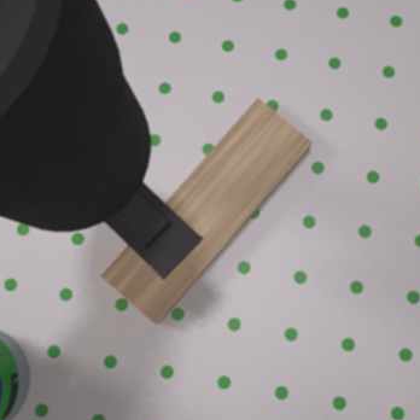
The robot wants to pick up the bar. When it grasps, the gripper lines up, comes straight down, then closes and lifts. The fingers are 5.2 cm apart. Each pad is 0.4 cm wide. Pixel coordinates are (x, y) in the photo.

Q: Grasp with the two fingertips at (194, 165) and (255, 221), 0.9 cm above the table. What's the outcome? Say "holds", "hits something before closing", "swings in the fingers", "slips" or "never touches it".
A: holds
